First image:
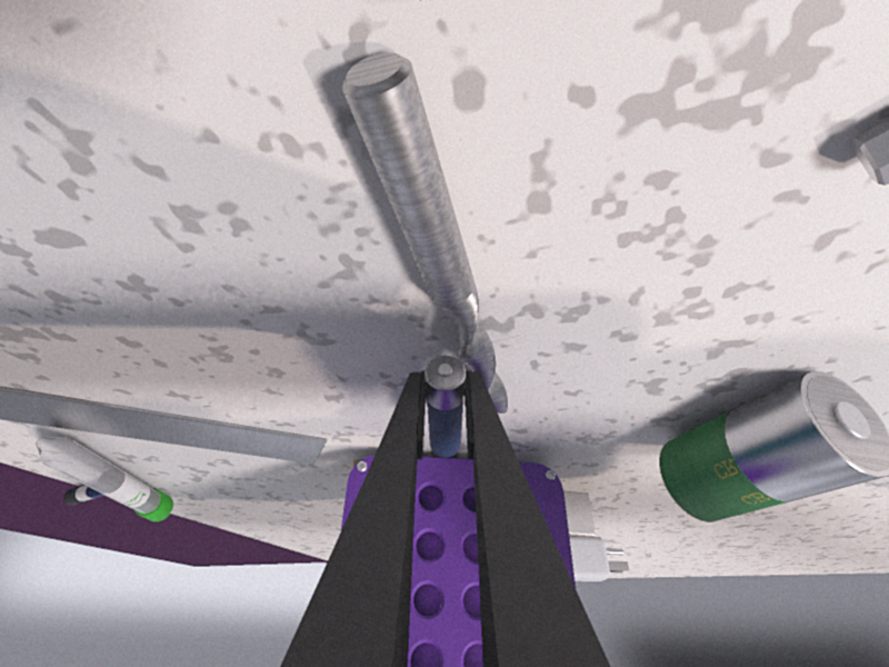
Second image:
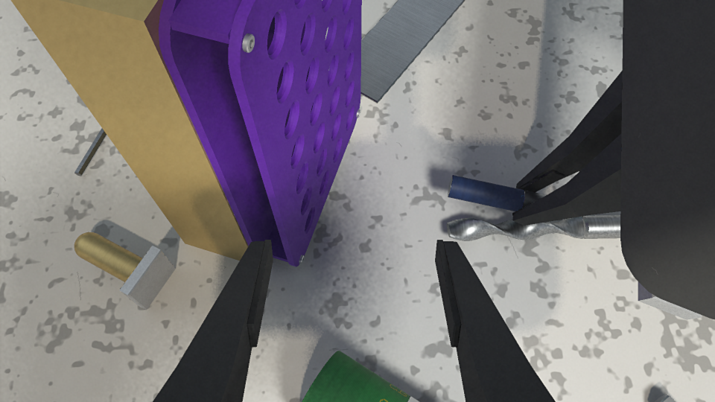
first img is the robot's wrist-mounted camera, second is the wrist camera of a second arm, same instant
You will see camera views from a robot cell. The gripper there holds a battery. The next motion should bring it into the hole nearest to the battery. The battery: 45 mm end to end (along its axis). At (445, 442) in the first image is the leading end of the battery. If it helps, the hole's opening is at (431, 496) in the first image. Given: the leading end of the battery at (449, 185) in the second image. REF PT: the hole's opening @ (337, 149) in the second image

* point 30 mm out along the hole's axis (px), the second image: (399, 166)
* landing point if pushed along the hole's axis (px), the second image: (337, 154)
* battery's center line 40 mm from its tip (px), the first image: (445, 379)
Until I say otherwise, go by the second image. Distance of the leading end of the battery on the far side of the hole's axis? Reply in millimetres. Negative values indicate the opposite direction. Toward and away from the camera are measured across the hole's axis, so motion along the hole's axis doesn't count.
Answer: 2.4
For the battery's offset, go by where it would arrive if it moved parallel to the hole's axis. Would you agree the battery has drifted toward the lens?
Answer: No
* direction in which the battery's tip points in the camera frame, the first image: [0.00, 0.60, 0.80]
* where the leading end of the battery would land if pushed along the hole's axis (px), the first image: (433, 488)
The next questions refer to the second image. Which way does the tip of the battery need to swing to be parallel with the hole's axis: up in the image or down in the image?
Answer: up
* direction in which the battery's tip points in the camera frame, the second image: [-0.98, -0.21, 0.06]
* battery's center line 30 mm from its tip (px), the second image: (514, 199)
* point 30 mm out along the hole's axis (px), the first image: (436, 474)
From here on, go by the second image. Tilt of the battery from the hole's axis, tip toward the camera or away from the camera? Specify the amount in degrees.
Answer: toward, 5°
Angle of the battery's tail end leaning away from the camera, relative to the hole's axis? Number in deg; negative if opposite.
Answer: 5
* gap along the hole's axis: 54.4 mm
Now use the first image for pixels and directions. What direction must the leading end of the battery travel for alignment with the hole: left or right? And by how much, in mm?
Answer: left, 0.1 mm
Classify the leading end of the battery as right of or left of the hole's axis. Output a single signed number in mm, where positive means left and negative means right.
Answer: -0.1
